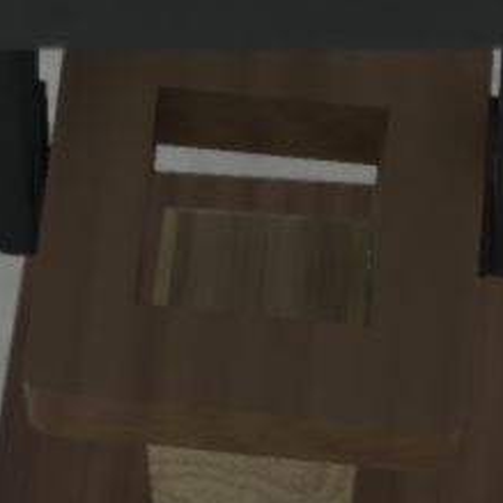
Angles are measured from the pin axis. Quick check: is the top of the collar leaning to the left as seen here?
No.

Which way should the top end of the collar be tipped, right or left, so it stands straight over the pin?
It should be tipped left.

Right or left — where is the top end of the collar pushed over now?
It is pushed over to the right.

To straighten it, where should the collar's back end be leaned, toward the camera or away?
It should be leaned away from the camera.
